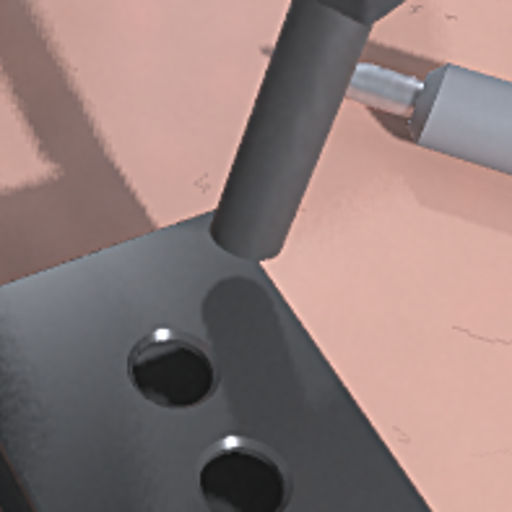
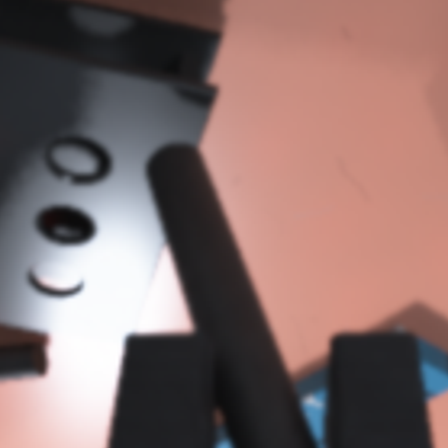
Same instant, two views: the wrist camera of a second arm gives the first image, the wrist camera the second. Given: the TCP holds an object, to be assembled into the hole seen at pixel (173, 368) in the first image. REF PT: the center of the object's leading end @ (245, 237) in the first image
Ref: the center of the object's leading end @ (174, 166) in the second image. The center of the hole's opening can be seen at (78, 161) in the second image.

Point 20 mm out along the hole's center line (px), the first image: (205, 254)
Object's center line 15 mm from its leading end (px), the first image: (291, 119)
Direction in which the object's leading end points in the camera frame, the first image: [-0.16, 0.72, 0.67]
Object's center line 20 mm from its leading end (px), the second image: (210, 269)
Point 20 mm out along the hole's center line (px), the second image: (55, 269)
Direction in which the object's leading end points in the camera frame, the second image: [-0.29, -0.68, 0.67]
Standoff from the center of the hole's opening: 6 mm
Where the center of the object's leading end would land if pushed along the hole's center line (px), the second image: (178, 136)
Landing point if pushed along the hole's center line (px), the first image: (235, 270)

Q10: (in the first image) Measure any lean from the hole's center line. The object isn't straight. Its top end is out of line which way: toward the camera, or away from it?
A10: away

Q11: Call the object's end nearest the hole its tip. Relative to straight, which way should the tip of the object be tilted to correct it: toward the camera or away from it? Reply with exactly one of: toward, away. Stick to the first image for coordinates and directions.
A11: away

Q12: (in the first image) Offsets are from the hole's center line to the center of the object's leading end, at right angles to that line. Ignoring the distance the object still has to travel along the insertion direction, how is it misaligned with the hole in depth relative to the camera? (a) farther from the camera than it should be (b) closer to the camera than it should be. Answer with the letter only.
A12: a

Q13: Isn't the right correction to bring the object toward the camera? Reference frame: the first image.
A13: Yes

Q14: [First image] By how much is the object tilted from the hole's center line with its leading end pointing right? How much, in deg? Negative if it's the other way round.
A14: -4

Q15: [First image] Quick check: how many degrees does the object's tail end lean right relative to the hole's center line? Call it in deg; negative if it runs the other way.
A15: +4

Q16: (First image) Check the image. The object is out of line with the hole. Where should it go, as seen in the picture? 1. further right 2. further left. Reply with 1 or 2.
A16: 2

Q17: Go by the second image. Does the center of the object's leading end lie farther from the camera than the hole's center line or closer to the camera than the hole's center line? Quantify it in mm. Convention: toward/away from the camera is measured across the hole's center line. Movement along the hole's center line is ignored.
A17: 8 mm closer

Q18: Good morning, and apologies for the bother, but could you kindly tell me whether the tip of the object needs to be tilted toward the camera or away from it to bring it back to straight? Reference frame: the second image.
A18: Toward

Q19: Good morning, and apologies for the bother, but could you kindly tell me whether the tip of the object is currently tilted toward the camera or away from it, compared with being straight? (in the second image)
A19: Away
